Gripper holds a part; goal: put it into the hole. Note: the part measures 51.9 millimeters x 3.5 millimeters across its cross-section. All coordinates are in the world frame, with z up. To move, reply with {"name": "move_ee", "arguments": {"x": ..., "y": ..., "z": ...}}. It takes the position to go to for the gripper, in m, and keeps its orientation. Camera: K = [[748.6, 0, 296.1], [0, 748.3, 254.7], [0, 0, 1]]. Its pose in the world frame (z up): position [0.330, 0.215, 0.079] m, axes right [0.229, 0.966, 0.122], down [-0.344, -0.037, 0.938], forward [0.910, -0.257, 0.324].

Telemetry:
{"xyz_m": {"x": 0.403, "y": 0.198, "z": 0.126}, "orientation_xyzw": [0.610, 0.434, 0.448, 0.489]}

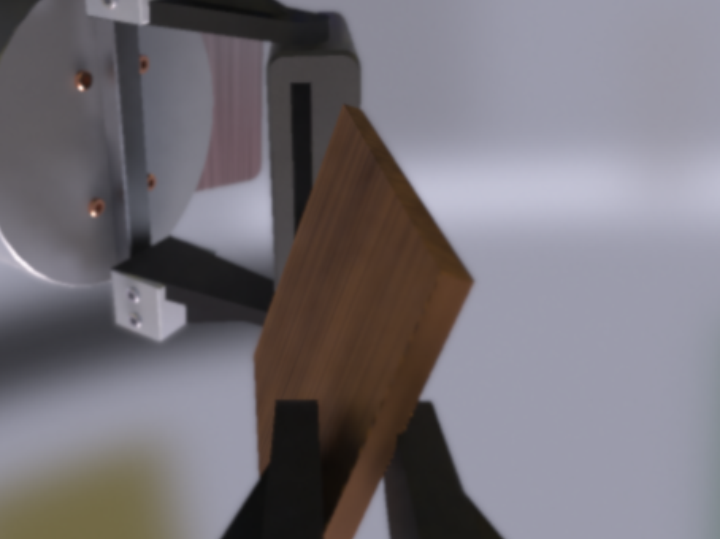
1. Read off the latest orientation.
[0.610, 0.434, 0.448, 0.489]
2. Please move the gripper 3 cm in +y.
{"name": "move_ee", "arguments": {"x": 0.403, "y": 0.228, "z": 0.126}}
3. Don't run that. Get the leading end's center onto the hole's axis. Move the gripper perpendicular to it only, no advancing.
{"name": "move_ee", "arguments": {"x": 0.403, "y": 0.197, "z": 0.129}}
